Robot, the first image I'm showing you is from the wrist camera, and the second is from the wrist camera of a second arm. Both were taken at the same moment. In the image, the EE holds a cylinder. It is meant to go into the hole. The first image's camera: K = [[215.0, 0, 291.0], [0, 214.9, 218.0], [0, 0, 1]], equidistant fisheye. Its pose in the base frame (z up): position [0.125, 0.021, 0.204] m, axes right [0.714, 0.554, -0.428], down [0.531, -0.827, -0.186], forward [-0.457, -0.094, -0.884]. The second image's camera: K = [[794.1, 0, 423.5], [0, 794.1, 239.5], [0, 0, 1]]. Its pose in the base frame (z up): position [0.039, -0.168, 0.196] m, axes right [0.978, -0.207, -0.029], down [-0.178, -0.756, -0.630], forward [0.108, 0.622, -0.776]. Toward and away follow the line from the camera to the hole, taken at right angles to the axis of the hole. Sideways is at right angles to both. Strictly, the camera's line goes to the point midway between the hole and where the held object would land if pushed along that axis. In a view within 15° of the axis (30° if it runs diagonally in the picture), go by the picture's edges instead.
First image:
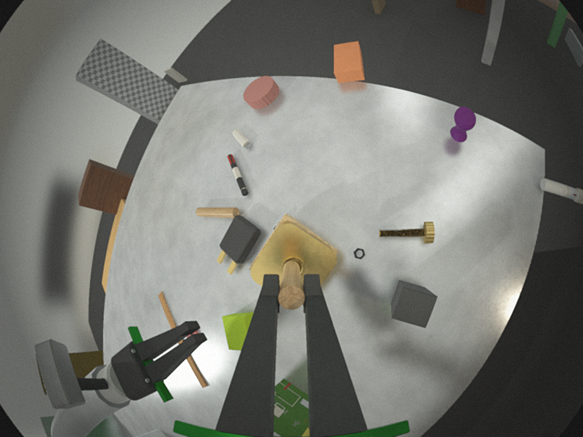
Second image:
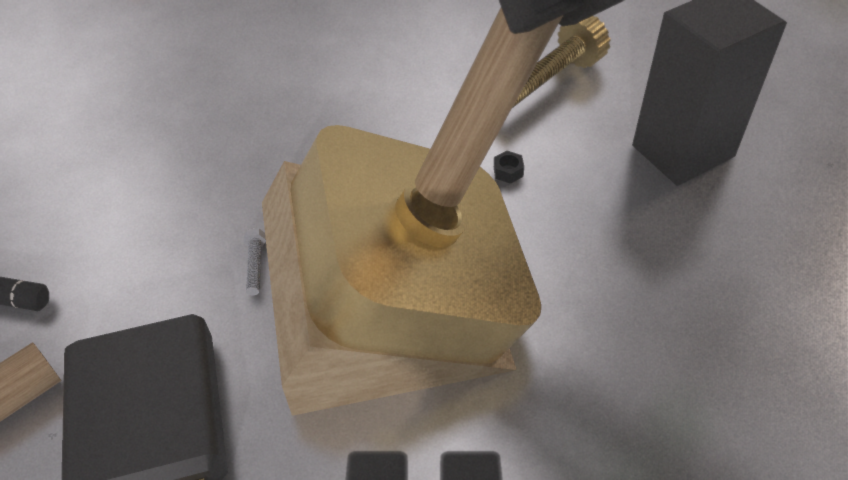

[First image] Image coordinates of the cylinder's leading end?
(291, 268)

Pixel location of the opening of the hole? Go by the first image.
(293, 268)

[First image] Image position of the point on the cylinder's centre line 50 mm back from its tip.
(291, 285)

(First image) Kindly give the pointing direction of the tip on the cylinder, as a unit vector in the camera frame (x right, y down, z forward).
[0.00, 0.02, 1.00]

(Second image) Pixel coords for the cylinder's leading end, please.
(438, 190)

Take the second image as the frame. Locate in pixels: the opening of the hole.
(436, 207)

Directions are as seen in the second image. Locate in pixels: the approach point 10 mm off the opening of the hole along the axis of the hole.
(455, 182)

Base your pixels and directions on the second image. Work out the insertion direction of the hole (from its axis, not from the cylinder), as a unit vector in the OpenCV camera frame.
[-0.48, 0.63, 0.61]

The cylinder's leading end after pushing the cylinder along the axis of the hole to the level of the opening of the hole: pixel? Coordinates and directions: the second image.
(428, 204)

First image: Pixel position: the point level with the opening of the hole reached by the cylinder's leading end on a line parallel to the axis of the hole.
(291, 266)

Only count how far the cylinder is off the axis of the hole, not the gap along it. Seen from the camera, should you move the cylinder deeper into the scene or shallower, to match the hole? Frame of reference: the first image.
Deeper

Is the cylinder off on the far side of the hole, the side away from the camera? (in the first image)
No

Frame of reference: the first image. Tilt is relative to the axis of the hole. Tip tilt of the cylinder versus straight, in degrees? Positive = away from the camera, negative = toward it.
+8°

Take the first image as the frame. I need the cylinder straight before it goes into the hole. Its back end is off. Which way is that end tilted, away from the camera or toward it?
Toward the camera.

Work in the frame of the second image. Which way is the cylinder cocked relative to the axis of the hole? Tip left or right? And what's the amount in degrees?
right, 7°

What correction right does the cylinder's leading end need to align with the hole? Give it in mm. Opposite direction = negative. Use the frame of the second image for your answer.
2
